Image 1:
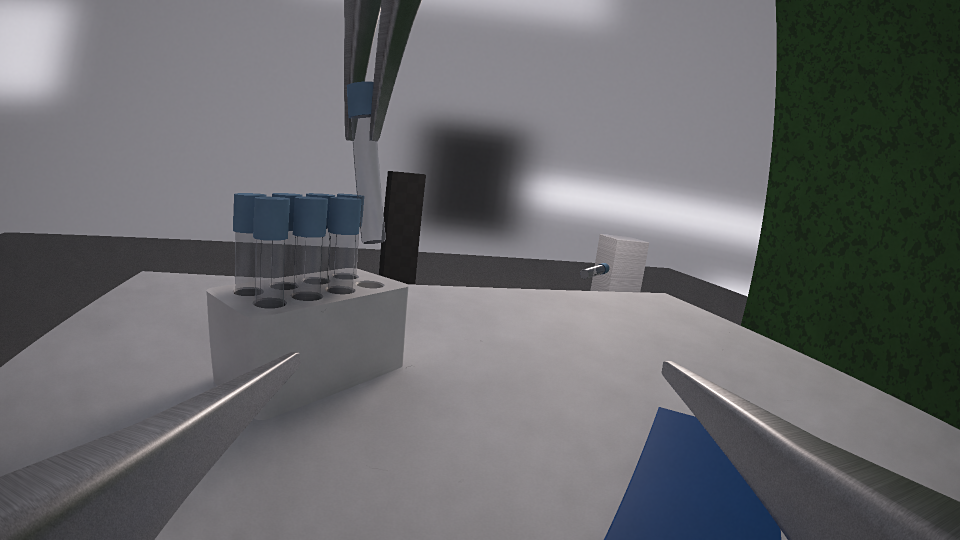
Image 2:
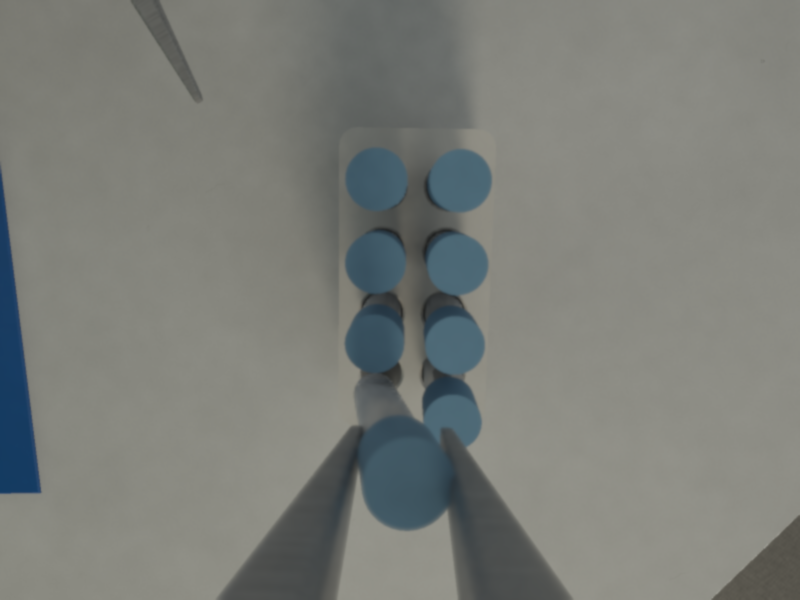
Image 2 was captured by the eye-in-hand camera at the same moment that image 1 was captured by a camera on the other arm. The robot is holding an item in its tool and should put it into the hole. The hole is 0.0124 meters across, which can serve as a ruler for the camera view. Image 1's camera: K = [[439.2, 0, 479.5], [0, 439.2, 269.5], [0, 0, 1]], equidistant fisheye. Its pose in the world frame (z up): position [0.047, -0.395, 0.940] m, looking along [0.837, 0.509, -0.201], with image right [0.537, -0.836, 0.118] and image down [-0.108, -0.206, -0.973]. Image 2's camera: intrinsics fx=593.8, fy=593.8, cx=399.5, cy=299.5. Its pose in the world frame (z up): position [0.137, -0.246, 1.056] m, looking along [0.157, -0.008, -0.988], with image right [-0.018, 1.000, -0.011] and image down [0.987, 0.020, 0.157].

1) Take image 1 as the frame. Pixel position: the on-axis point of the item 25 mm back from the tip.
(368, 186)

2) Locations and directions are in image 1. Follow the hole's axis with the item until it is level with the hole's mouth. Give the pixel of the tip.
(371, 284)

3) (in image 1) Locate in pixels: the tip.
(373, 241)

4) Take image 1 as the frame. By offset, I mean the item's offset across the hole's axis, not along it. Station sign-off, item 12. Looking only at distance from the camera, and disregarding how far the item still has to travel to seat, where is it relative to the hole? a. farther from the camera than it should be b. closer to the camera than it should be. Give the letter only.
b

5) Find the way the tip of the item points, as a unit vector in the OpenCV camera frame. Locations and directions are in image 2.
[-0.11, -0.02, 0.99]

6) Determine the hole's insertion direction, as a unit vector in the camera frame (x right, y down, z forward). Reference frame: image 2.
[0.01, -0.16, 0.99]

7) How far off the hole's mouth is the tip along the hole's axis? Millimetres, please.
20.1 mm

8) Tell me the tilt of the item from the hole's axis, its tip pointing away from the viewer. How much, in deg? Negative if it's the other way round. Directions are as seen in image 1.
1

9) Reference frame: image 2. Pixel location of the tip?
(374, 393)

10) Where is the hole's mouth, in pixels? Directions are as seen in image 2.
(380, 372)

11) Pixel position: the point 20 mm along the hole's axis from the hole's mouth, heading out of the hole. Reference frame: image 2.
(377, 394)

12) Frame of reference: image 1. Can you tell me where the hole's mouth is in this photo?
(370, 284)

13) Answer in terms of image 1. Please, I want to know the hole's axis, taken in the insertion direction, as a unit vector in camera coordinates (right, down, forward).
[-0.12, 0.97, 0.20]

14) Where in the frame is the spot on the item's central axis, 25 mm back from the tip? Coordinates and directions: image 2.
(382, 414)

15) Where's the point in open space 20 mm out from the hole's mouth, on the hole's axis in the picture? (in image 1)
(372, 241)

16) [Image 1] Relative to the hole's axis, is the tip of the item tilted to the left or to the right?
Right

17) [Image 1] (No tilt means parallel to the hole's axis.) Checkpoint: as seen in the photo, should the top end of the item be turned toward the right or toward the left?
right

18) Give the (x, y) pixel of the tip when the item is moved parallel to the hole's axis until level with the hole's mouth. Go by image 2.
(378, 372)
